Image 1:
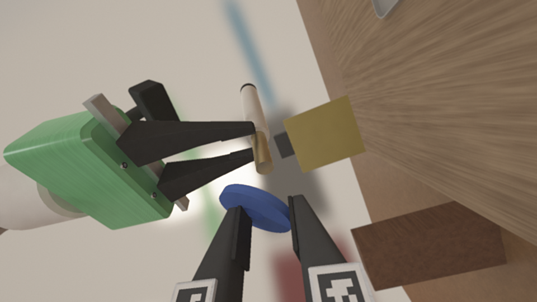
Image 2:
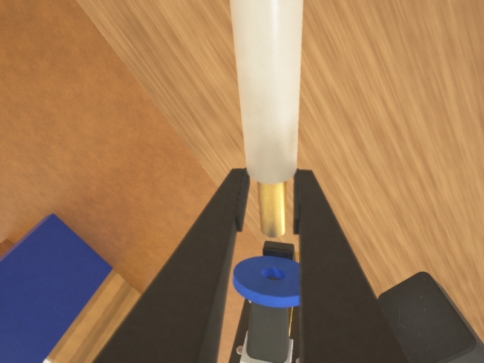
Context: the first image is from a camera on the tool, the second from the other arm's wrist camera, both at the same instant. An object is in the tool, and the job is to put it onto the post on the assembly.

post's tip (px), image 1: (264, 168)
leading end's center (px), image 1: (257, 205)
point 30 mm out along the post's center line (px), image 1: (273, 207)
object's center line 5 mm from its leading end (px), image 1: (253, 214)
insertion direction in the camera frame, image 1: [-0.16, -0.62, 0.77]
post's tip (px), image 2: (273, 227)
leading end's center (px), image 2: (274, 273)
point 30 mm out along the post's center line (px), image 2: (274, 263)
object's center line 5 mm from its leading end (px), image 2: (273, 282)
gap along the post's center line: 26.3 mm
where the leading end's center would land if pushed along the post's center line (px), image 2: (272, 241)
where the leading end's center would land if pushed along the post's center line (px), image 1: (252, 171)
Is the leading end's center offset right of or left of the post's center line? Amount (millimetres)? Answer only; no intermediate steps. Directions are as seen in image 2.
left, 0.4 mm
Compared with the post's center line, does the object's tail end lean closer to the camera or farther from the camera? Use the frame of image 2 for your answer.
closer
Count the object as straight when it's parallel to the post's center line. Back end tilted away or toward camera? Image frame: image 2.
toward
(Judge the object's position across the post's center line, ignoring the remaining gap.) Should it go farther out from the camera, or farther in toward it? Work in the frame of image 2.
Farther out from the camera, 8.0 mm.
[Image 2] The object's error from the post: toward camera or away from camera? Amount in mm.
Toward camera, 8.0 mm.
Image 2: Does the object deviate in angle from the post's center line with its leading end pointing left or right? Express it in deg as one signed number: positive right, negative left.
7
